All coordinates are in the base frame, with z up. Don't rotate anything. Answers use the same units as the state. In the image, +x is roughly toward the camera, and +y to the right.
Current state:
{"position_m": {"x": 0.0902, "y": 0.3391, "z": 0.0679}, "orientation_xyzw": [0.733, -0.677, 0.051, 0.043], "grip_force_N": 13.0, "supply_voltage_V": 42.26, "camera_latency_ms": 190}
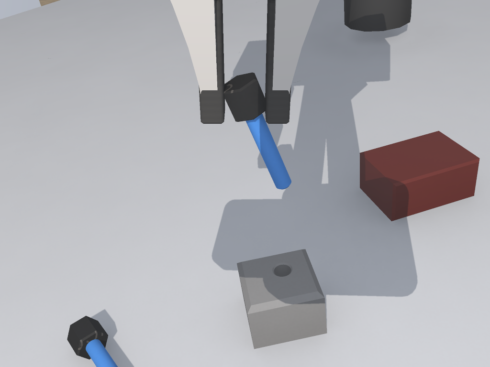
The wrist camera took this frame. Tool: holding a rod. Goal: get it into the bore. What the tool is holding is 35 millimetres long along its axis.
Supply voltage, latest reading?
42.26 V
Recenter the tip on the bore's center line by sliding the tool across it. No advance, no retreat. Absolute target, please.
{"x": 0.0981, "y": 0.3362, "z": 0.0679}
